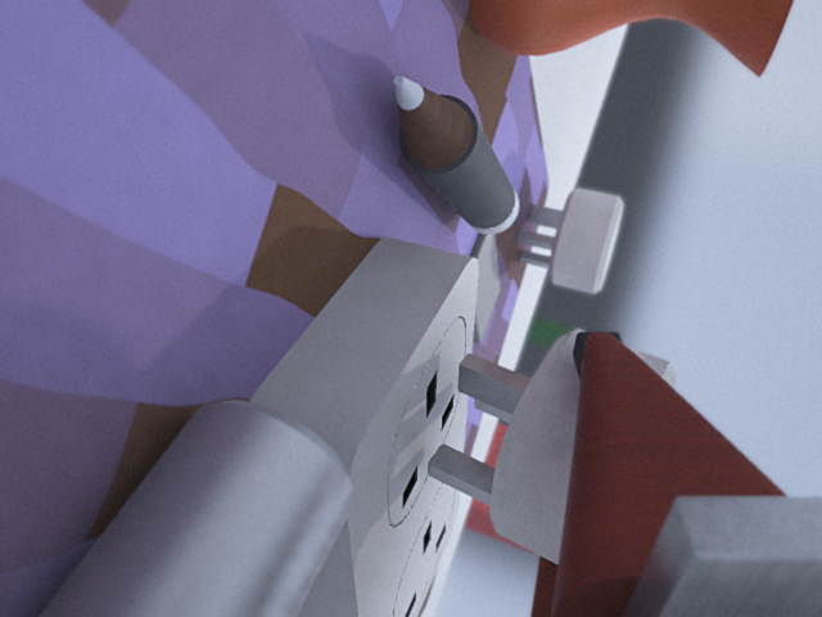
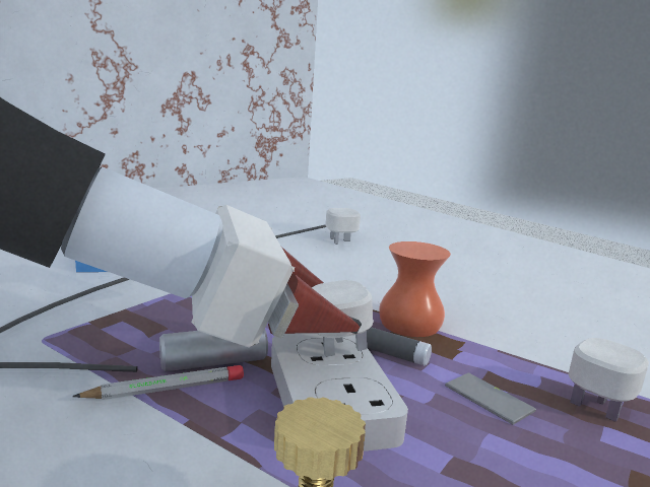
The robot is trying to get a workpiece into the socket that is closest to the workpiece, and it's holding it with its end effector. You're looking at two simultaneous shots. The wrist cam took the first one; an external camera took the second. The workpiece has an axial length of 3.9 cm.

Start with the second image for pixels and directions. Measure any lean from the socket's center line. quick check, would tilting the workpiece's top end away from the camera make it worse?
no
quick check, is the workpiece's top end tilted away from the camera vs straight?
no
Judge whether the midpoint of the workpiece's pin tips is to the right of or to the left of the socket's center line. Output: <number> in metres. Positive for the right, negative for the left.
0.0080
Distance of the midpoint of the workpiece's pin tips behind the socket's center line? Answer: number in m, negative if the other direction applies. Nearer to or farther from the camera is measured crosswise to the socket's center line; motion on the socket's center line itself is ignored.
0.0027
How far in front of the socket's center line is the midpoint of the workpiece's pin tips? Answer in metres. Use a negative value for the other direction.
-0.0027
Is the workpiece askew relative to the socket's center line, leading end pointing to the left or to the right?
right
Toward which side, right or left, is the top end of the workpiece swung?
left
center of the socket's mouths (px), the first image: [430, 419]
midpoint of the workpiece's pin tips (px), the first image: [459, 395]
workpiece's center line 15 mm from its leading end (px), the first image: [523, 423]
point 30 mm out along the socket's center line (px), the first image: [572, 466]
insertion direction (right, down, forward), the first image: [-0.92, -0.25, 0.30]
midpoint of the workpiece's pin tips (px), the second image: [341, 345]
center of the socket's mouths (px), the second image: [329, 350]
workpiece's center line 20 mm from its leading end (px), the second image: [340, 318]
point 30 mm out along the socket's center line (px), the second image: [332, 309]
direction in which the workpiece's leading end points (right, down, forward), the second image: [0.07, 0.94, 0.34]
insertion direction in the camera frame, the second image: [-0.06, 0.95, 0.30]
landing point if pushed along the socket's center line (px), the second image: [341, 349]
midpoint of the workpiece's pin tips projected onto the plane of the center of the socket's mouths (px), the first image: [445, 391]
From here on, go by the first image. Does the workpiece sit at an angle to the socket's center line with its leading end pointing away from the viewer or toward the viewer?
away
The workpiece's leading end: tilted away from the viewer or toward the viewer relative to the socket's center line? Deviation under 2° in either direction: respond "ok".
away
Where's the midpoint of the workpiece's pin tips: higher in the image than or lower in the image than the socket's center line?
higher
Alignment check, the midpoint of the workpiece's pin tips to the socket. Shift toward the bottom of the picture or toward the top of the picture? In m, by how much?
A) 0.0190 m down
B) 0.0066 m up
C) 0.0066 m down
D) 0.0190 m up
C
